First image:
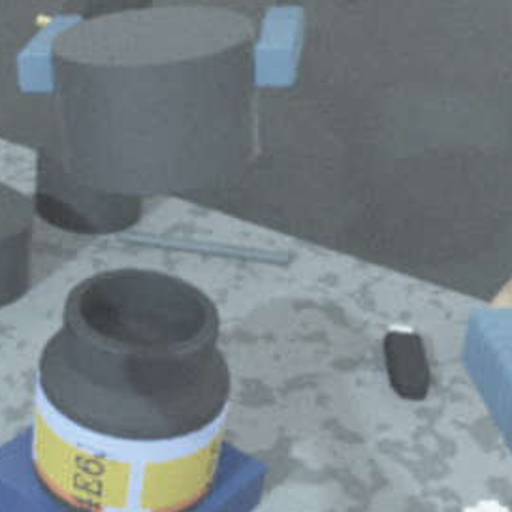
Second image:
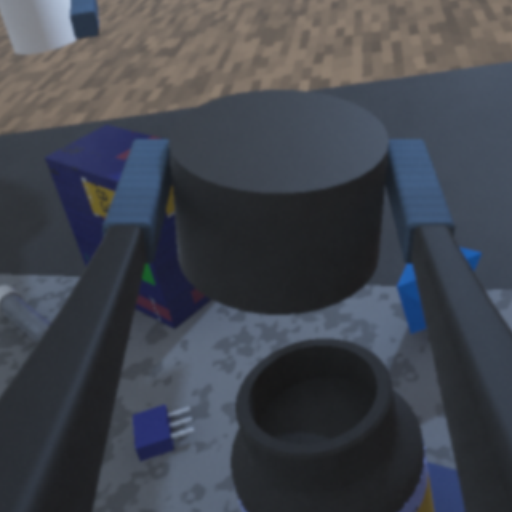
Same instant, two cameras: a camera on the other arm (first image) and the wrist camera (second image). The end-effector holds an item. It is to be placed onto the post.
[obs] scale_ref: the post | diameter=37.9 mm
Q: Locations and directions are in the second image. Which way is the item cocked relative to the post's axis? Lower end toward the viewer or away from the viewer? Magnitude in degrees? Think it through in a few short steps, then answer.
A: If it were straight, the item would be seen about 57° from end-on
It's seen about 53° from end-on
Its top leans 57 - 53 = 4° toward the viewer, so its lower end points away from the viewer
So: away, 4 deg

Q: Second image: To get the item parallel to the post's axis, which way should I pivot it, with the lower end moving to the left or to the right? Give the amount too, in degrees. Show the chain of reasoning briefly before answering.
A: Lower end at (278, 248)
20 mm back along its center line: (278, 167)
If it were straight, that would be at (259, 166)
The difference has a component of 18.4 px to the right
At about 4.96 px/mm, that's 18.4 / 4.96 = 3.7 mm
Its top leans asin(3.7 / 20) = 11° that way, so its lower end points to the left
So: right, 11 deg

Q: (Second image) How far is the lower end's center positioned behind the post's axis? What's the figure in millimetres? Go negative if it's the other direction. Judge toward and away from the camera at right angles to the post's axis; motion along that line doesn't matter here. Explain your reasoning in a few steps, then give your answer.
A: The second image: lower end at (278, 248), post at (312, 390)
The first image: lower end at (161, 157), post at (142, 308)
Let g be the gap along the axis, d the offset away from the second image's camera, and s the offset to the right in the second image
s ≈ 0.0 mm
In the second image it looks 29.8 mm out along the axis: 0.72 g + 0.69 d = 29.8
In the first image it looks 33.8 mm out along the axis: 0.83 g - 0.55 d - 0.01 s = 33.8
Solving: g = 41.0 mm, d = 0.4 mm
So: 0.4
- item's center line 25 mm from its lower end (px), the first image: (152, 45)
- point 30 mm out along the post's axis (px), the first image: (156, 199)
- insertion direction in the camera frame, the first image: [-0.08, 0.82, 0.57]
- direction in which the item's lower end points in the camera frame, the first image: [0.10, 0.87, 0.49]
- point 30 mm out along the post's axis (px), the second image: (288, 289)
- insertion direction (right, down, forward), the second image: [0.19, 0.88, 0.43]
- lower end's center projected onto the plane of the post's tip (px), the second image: (312, 389)
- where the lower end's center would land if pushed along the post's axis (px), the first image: (142, 309)
